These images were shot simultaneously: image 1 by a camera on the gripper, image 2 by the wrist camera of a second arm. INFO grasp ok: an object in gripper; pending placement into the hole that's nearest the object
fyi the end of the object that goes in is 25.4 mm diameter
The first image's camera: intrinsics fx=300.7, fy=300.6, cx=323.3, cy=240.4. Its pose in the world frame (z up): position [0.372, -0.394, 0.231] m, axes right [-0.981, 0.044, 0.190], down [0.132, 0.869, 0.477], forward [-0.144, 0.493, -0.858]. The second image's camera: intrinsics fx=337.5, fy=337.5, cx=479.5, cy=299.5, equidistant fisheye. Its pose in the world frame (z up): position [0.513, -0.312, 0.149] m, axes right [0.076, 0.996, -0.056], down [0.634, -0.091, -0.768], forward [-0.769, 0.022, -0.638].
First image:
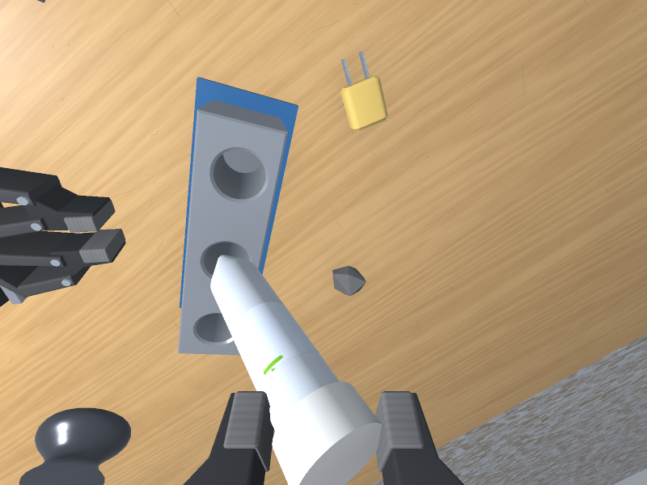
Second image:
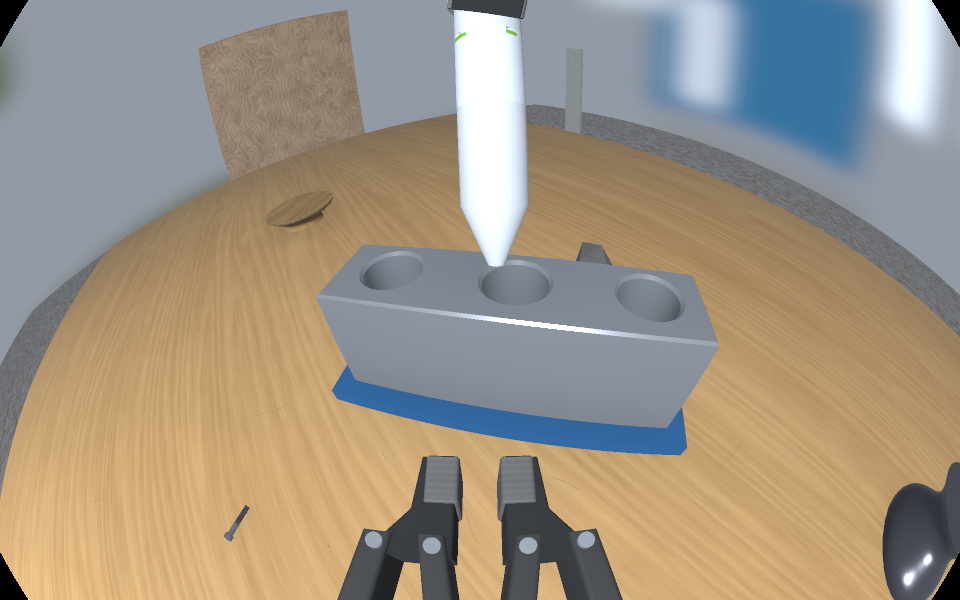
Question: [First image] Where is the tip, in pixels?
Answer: [223, 259]
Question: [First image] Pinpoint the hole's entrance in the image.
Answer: [226, 262]
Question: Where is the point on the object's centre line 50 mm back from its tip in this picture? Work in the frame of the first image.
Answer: [254, 312]
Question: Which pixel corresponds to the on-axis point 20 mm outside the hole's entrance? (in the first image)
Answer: [223, 282]
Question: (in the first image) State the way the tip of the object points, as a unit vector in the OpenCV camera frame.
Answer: [-0.53, -0.44, 0.73]
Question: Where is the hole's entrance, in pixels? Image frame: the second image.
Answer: [515, 280]
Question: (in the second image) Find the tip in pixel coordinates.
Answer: [496, 264]
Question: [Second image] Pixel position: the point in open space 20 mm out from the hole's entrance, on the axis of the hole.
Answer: [515, 237]
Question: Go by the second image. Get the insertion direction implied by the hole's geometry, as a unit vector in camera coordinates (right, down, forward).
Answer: [0.06, 0.77, 0.64]
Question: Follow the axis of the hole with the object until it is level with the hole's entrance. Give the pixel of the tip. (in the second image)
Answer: [496, 281]
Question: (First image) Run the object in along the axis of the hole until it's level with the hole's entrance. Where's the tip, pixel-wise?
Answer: [224, 252]
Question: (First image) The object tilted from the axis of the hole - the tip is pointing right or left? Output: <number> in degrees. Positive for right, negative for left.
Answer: -20
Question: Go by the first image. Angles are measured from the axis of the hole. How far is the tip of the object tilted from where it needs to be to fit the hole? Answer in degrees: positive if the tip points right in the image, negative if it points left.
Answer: -20°
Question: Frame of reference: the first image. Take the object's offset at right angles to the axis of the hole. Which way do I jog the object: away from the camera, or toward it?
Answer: away
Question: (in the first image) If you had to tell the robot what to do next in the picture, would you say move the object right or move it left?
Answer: I'd say move it right.
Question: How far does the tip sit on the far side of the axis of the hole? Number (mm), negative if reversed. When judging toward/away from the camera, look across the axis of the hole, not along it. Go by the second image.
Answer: -0.7
